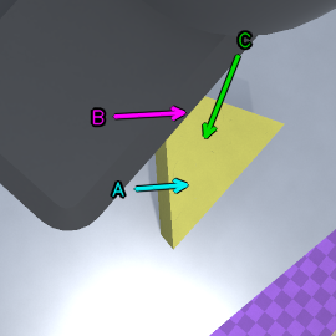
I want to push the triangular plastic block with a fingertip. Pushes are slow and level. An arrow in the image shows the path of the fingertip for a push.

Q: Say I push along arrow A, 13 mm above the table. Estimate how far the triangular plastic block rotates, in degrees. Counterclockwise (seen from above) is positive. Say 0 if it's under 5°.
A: 24
